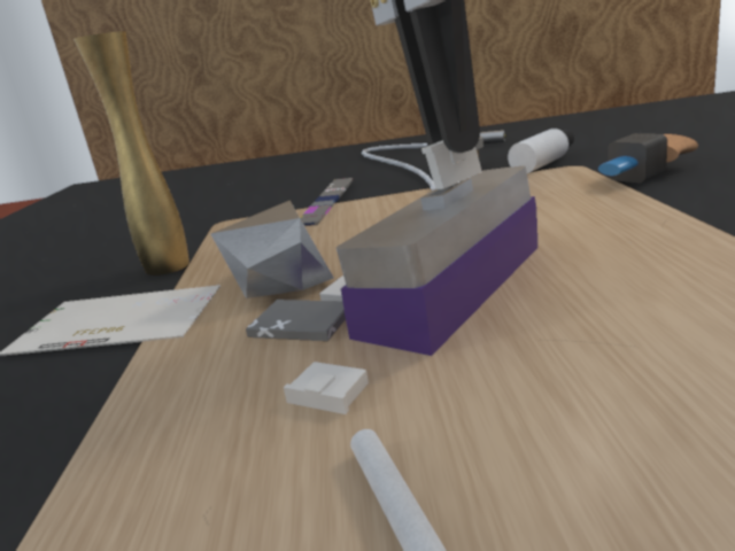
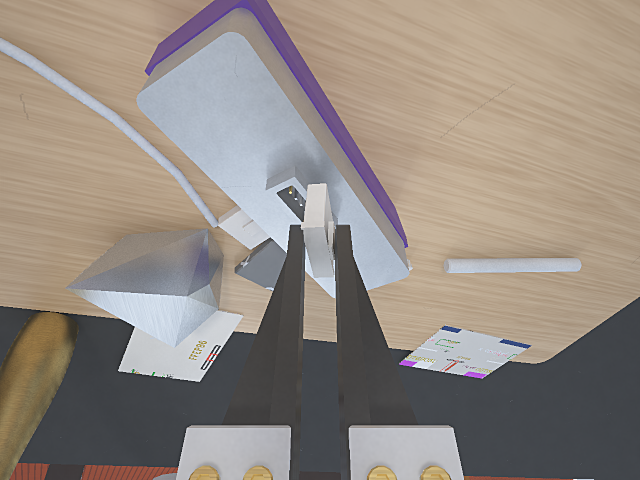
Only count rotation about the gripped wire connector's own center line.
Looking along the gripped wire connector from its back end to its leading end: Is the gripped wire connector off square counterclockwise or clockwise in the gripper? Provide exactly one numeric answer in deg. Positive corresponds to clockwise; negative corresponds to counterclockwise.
-8
